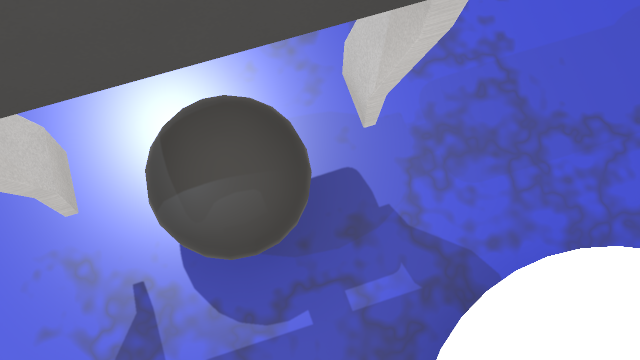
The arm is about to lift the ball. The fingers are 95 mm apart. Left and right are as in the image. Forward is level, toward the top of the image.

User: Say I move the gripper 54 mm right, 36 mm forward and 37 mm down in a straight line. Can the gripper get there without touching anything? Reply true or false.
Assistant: false
